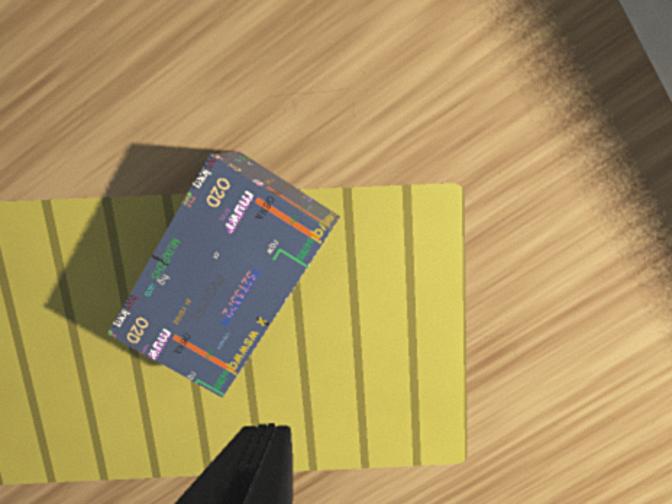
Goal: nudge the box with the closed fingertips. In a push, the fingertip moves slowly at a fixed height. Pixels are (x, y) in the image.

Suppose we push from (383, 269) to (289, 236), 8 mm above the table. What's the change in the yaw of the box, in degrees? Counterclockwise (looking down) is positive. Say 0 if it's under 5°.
20
